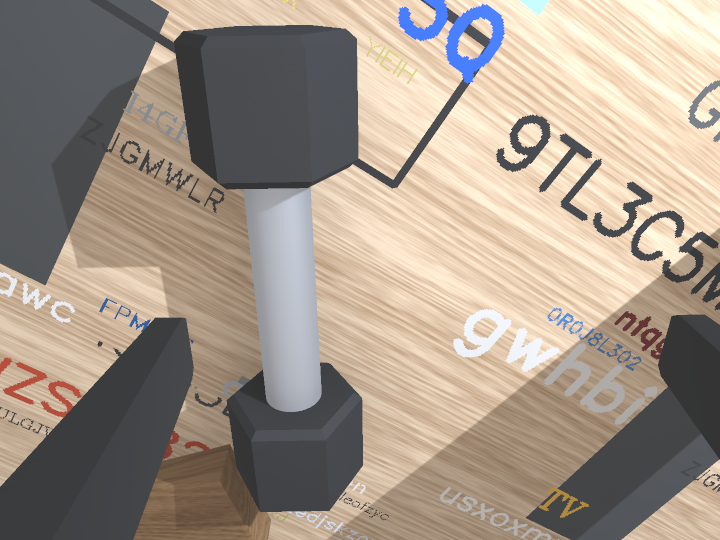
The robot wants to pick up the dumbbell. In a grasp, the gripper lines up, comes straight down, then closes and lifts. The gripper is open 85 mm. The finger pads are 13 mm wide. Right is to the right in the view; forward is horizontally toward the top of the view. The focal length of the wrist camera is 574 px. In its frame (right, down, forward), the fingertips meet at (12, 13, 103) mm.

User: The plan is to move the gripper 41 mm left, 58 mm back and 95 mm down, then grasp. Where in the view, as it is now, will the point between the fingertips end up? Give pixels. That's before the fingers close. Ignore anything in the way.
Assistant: (279, 330)

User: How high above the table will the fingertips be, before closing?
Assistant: 43 mm

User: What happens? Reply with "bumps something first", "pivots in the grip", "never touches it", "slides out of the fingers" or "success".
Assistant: never touches it
